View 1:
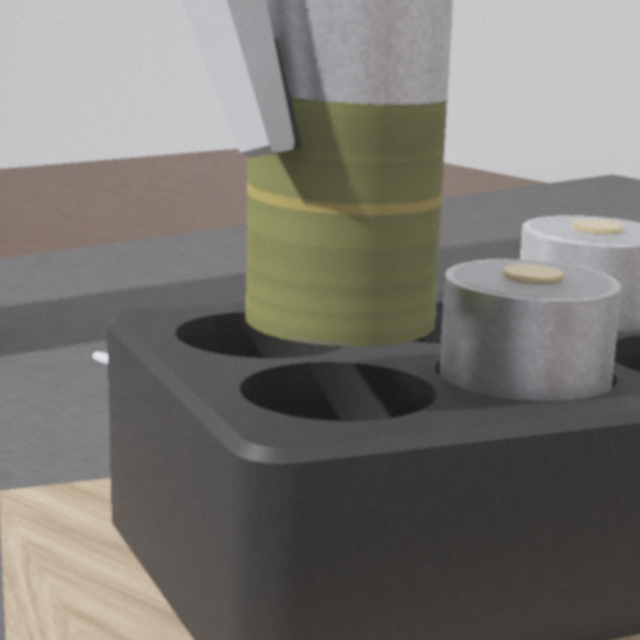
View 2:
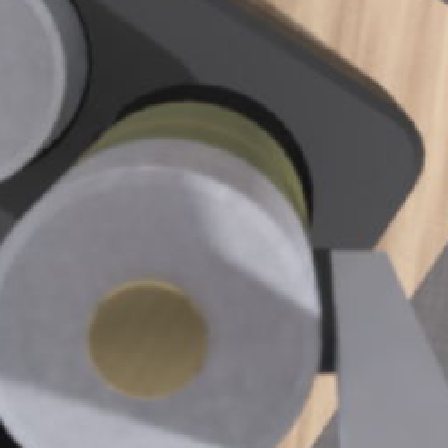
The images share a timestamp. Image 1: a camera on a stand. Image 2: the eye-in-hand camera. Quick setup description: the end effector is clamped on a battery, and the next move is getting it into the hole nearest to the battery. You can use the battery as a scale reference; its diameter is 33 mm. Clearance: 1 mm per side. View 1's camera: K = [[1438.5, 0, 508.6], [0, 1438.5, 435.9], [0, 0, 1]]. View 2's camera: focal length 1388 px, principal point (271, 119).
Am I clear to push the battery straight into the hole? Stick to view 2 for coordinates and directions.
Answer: Yes. It's lined up and straight, so slide it straight in.
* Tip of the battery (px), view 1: (341, 322)
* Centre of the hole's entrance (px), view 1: (339, 389)
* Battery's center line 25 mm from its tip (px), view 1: (346, 180)
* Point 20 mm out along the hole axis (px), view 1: (342, 280)
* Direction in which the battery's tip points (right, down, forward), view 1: [-0.07, 0.94, 0.33]
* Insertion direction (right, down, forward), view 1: [-0.07, 0.94, 0.33]
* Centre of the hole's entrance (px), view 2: (195, 201)
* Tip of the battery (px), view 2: (186, 219)
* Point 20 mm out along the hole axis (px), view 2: (187, 227)
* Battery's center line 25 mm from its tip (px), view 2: (174, 257)
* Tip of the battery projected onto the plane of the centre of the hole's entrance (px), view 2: (191, 203)
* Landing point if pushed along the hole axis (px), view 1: (338, 388)
